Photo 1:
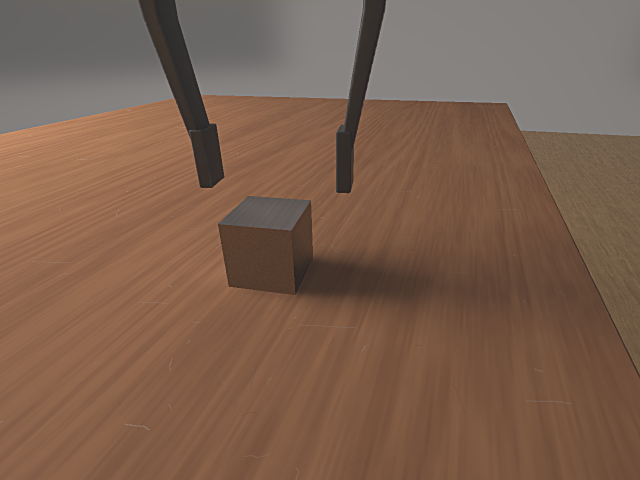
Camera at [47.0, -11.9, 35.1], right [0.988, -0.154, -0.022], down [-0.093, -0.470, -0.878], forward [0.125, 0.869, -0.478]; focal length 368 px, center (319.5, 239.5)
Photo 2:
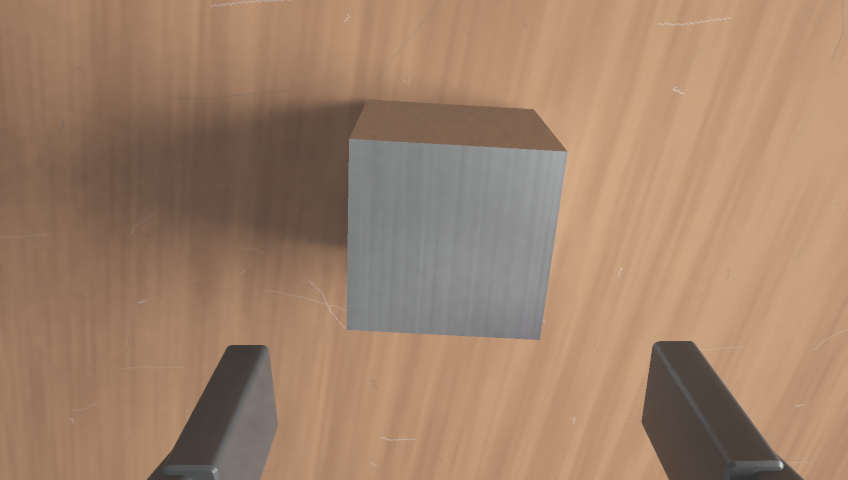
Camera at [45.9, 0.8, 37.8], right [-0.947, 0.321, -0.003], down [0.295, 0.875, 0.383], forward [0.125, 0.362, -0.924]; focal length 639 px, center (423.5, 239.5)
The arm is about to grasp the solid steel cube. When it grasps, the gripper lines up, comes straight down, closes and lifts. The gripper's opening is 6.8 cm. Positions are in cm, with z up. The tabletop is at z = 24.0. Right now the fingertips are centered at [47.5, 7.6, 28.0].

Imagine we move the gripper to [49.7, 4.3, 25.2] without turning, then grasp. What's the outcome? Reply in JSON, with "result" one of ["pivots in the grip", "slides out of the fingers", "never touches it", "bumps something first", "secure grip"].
{"result": "bumps something first"}

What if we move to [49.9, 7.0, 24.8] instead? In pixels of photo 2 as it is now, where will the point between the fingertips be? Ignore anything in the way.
[345, 308]

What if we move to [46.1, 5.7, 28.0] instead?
[505, 273]
